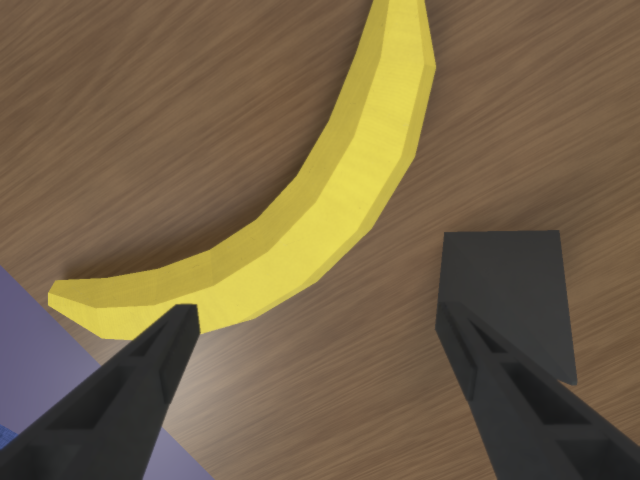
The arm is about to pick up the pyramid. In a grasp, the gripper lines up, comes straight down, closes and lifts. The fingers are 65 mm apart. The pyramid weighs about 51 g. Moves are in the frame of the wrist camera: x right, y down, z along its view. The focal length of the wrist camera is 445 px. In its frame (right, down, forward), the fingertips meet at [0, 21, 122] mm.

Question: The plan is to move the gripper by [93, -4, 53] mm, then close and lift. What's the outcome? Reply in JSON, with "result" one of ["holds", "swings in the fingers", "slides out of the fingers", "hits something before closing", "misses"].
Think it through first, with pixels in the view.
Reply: Open fingertips: [473, 285] and [638, 283]
Their height above the table: 23 mm
Way in: clear.
The fingers overlap it by 29 mm from their tips.
Width at the pads: 32 mm
Once gripped, the pads press on it about 20° from head-on.
Weight: about 51 g
Center of mass: [509, 301], 11 mm horizontally from the middle of where it's gripped
The pads can hold that.
Answer: {"result": "holds"}
